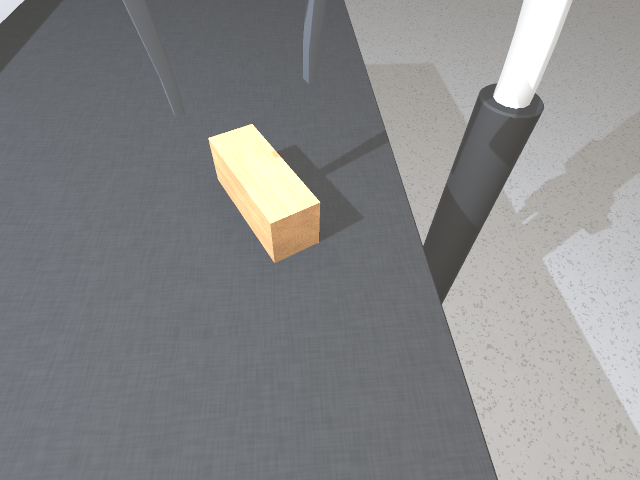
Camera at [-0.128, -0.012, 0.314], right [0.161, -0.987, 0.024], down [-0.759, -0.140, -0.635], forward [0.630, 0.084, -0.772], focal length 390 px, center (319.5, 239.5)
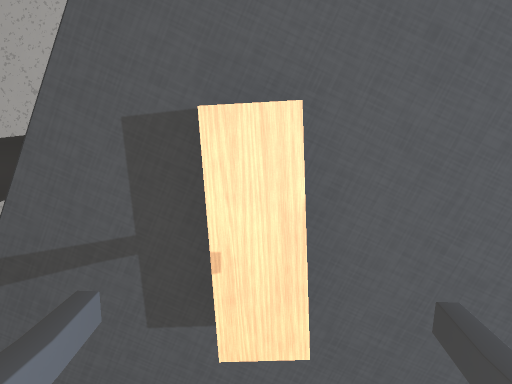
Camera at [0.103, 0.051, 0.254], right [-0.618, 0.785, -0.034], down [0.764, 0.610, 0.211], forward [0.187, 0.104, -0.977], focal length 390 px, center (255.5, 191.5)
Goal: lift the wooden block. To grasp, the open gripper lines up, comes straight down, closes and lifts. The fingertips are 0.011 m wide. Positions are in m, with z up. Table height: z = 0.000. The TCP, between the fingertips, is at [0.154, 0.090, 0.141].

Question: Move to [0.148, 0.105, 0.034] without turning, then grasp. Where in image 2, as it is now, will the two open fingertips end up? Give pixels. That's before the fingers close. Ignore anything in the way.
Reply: [203, 225] and [384, 229]

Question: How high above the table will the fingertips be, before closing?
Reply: 0.034 m

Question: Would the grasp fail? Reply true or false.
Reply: false

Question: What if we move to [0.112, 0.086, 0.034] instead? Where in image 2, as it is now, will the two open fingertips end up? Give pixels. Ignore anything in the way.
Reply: [214, 157] and [401, 161]

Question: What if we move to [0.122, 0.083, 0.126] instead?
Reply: [154, 207] and [468, 215]

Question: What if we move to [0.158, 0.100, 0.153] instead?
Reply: [103, 356] and [464, 369]

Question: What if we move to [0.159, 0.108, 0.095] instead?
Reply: [171, 286] and [413, 293]

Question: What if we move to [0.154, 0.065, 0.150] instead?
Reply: [16, 272] and [381, 283]

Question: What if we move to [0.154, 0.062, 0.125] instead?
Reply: [55, 239] and [356, 247]

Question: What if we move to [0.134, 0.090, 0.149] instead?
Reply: [125, 273] and [493, 284]
